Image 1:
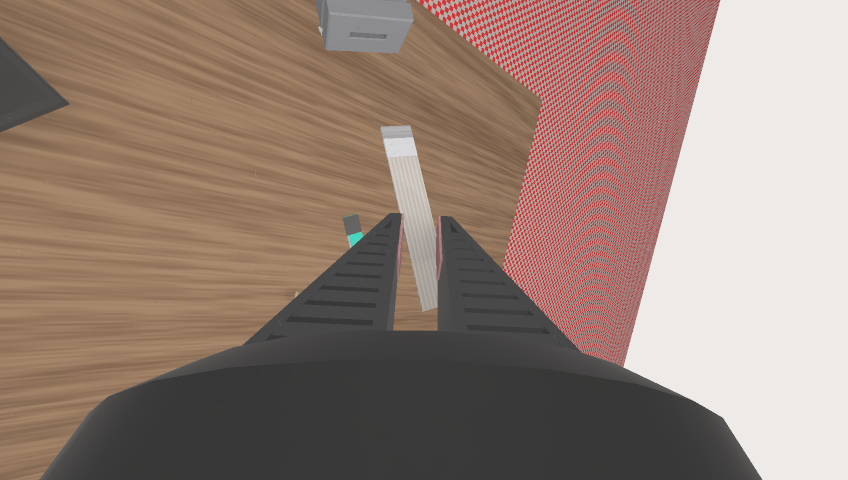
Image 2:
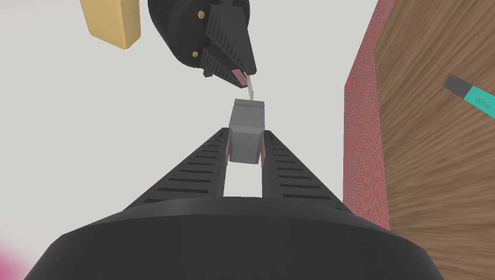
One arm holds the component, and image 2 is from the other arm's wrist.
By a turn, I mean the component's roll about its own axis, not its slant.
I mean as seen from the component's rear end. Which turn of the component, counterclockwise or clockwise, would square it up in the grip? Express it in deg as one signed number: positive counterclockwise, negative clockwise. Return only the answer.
17.2
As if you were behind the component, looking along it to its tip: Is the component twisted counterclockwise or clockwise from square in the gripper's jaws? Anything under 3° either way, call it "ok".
clockwise
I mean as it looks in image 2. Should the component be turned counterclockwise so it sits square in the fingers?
no
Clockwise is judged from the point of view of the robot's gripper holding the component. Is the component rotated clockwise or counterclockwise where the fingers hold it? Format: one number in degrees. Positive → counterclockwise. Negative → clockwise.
-17.2
